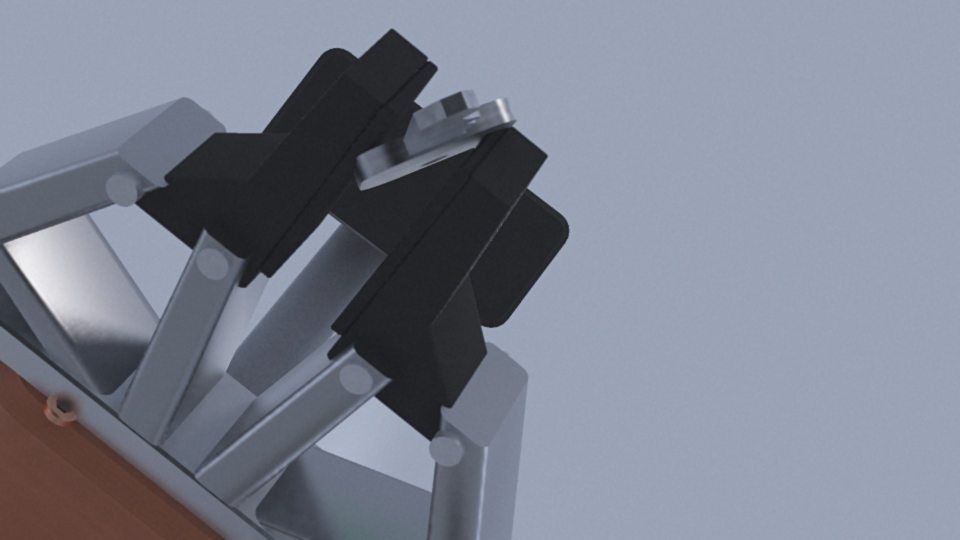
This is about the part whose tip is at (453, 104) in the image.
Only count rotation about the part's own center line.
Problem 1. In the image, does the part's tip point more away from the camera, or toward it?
toward
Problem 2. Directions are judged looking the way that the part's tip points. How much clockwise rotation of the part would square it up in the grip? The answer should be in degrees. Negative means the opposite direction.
29
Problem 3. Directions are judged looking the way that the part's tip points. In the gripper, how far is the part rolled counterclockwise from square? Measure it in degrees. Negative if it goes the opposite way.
29
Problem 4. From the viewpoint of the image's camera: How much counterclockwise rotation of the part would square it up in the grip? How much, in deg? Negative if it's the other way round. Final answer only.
29
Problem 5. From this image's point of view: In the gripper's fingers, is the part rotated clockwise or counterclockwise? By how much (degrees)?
29° clockwise
